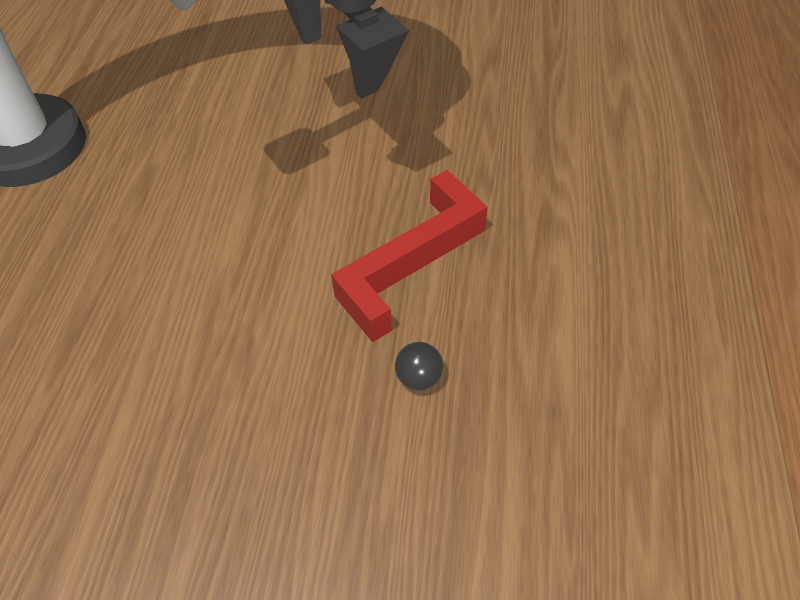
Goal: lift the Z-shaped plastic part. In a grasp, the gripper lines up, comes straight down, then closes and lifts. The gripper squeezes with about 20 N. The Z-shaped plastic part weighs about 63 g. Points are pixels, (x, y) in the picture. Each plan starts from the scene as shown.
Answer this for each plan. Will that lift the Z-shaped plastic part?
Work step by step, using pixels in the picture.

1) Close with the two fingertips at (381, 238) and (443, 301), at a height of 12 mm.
Way in: clear.
The fingers overlap it by 13 mm from their tips.
Width at the pads: 15 mm
Once gripped, the pads press on it head-on.
Weight: about 63 g
Center of mass: (412, 251), 10 mm horizontally from the middle of where it's gripped
The pads can hold that.
Answer: Yes.

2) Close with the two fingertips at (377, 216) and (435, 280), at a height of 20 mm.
Way in: clear.
The fingers overlap it by 6 mm from their tips.
Width at the pads: 15 mm
Once gripped, the pads press on it head-on.
Weight: about 63 g
Center of mass: (412, 251), 5 mm horizontally from the middle of where it's gripped
The pads can hold that.
Answer: Yes.

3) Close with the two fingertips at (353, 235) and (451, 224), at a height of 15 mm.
Way in: a finger hits the Z-shaped plastic part at (450, 209).
Answer: No.

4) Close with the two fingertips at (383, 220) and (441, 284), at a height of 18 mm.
Way in: clear.
The fingers overlap it by 7 mm from their tips.
Width at the pads: 14 mm
Once gripped, the pads press on it head-on.
Weight: about 63 g
Center of mass: (412, 251), 3 mm horizontally from the middle of where it's gripped
The pads can hold that.
Answer: Yes.

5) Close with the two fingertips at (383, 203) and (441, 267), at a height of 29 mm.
Way in: clear.
Between the pads: nothing. They close 3 mm short of it.
Answer: No.
